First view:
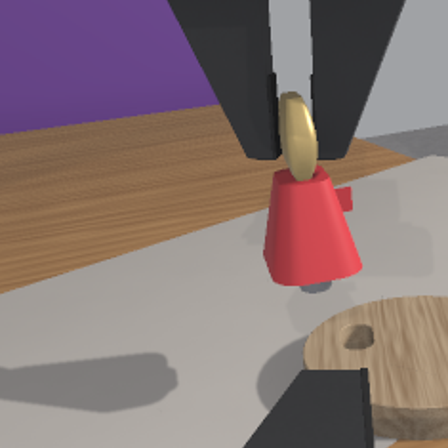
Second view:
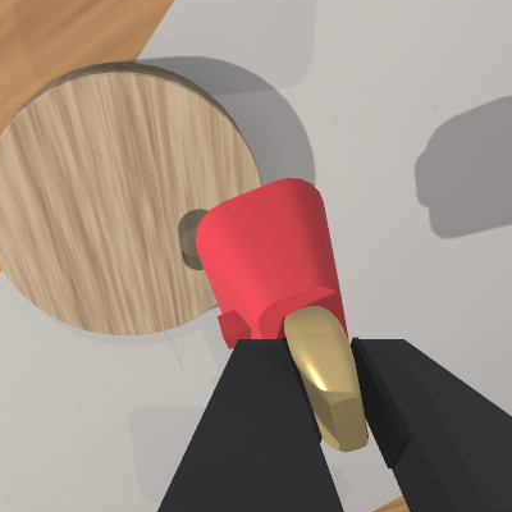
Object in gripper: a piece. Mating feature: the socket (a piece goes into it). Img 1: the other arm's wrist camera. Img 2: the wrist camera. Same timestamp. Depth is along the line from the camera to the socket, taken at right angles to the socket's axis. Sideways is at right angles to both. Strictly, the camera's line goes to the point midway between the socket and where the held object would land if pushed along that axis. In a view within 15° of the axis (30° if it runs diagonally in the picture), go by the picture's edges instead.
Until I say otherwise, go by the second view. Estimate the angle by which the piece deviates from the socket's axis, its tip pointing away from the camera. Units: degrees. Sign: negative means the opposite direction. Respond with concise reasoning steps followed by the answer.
Tip at (262, 250)
50 mm back along its center line: (324, 375)
If it were straight, that would be at (319, 382)
The difference has a component of 5.5 px nearer to the camera
At about 3.56 px/mm, that's 5.5 / 3.56 = 1.5 mm
Its tail end leans asin(1.5 / 50) = 2° that way, so its tip points further from the camera
So: +2
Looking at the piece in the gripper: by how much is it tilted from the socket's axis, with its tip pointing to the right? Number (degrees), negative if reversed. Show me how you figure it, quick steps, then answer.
Tip at (262, 250)
50 mm back along its center line: (324, 375)
If it were straight, that would be at (319, 382)
The difference has a component of 6.5 px to the right
At about 5.54 px/mm, that's 6.5 / 5.54 = 1.2 mm
Its tail end leans asin(1.2 / 50) = 1° that way, so its tip points to the left
So: -1
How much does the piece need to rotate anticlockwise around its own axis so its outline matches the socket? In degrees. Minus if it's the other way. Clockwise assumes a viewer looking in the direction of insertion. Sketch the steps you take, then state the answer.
Across its tip, its midline runs from (242, 258) to (282, 243)
Matched to the socket, that would run from (241, 254) to (283, 247)
So it's rolled about 12° anticlockwise
So: -12
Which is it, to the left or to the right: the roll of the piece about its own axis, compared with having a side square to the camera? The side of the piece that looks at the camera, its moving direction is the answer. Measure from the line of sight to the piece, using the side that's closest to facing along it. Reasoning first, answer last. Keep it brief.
Across its tip, its midline runs from (242, 258) to (282, 243)
Square to the camera, that would run from (243, 260) to (281, 240)
So it's rolled about 8° to the right
So: Right
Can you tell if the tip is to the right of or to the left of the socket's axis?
Right
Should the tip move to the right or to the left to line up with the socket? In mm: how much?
Left, 16.2 mm
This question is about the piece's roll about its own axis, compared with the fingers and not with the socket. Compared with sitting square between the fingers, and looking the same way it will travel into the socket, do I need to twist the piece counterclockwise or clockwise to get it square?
clockwise
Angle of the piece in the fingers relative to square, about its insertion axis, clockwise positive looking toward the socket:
-22°
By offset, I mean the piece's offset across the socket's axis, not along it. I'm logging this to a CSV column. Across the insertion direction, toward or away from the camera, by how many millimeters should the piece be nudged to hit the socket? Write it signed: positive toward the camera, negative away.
-6.7
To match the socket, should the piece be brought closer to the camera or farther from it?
Farther
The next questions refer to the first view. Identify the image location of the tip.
(313, 281)
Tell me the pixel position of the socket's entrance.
(357, 336)
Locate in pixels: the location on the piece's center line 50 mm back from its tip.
(296, 137)
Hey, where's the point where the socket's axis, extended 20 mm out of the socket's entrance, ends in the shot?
(354, 289)
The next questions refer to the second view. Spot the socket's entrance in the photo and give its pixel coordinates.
(199, 241)
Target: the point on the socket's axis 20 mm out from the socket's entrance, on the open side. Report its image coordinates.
(208, 274)
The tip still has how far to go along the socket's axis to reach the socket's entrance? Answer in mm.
28.5 mm
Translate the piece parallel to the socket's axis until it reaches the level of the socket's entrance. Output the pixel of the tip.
(242, 205)
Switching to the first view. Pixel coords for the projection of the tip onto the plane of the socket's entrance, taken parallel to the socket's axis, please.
(320, 350)
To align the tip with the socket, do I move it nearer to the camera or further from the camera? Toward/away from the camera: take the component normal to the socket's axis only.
Further
